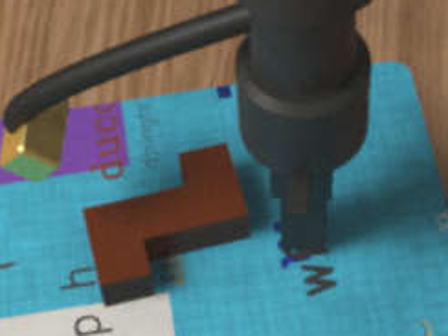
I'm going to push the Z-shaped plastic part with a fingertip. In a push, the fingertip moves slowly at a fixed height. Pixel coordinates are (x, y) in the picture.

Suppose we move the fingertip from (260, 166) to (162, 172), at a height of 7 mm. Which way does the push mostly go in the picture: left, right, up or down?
left

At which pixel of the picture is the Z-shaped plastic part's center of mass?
(166, 223)

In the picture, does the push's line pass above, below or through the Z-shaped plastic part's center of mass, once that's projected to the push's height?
Above it

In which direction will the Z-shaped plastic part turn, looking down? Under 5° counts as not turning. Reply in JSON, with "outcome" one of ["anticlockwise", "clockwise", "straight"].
{"outcome": "anticlockwise"}
